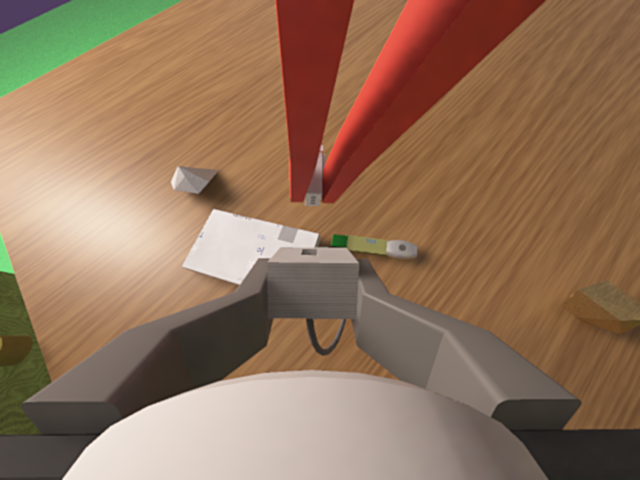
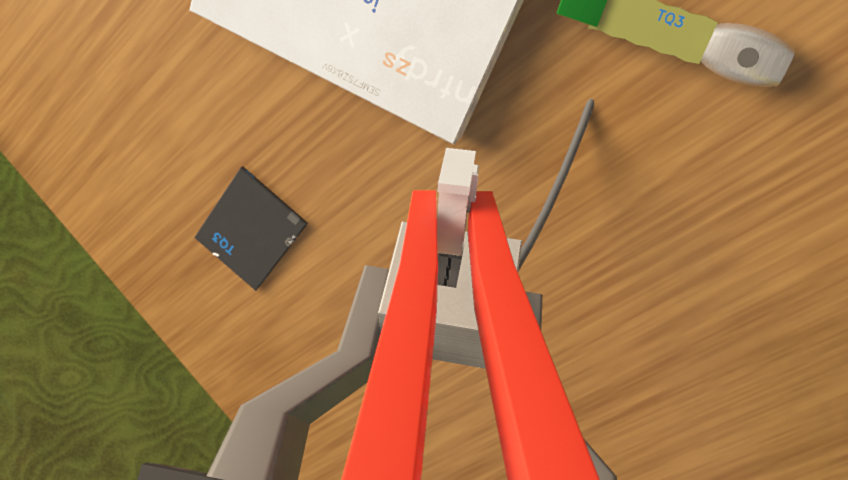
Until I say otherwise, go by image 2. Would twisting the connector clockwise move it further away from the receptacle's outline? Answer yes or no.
No
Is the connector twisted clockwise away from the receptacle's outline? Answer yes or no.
No
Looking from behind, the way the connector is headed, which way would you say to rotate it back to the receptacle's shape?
Clockwise.
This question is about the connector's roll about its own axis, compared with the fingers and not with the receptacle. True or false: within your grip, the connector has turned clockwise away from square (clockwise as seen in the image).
True
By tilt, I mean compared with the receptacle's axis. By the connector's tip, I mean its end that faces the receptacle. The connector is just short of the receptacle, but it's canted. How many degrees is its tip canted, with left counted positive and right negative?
+1.9°
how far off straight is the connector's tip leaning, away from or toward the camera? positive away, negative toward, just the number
-18.7°
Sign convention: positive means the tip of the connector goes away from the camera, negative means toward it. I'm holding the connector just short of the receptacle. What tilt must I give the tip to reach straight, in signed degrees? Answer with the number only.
18.7
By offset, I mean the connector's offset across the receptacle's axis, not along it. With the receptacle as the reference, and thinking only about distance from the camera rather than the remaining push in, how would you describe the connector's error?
Closer to the camera than the target
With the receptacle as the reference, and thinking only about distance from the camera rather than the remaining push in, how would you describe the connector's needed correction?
Further from the camera
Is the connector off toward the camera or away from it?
toward
